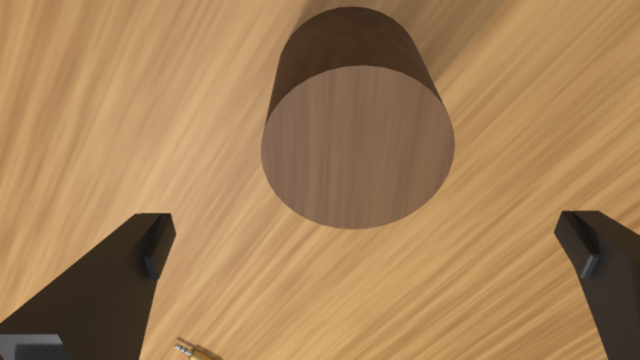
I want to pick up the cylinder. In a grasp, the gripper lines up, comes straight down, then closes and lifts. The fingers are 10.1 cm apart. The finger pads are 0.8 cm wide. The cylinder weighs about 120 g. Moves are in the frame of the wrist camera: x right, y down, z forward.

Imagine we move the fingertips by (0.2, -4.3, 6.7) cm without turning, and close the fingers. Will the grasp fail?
No

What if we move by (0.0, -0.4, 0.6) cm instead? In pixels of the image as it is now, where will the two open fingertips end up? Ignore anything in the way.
(181, 206) and (544, 203)
